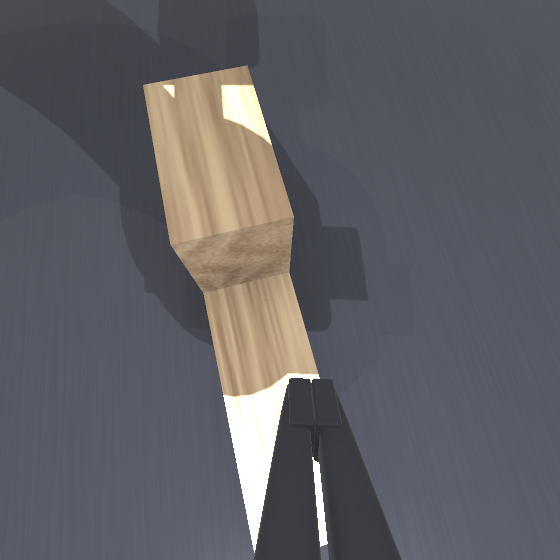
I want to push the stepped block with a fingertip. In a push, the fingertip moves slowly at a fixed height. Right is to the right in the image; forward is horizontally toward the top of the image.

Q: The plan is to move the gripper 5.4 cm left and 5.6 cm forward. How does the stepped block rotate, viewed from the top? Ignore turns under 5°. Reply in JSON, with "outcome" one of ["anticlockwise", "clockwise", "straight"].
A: {"outcome": "clockwise"}

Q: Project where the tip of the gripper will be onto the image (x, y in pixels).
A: (161, 237)

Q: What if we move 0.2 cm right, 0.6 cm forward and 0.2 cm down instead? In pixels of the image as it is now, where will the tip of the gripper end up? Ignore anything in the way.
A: (313, 377)

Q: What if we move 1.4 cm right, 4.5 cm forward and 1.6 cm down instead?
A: (338, 278)
